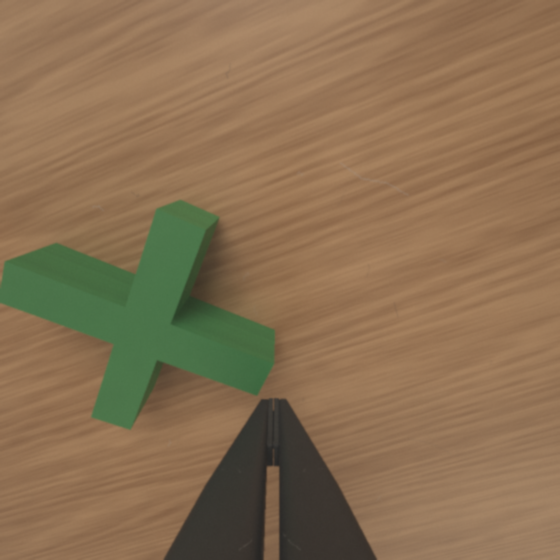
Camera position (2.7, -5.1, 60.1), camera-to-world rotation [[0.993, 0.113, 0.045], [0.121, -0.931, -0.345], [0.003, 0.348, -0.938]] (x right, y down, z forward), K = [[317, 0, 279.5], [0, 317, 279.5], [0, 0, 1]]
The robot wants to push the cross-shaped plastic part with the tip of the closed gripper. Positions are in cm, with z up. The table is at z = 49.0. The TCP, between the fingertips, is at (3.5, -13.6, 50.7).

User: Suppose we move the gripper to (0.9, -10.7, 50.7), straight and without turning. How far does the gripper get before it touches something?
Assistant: About 0.7 cm
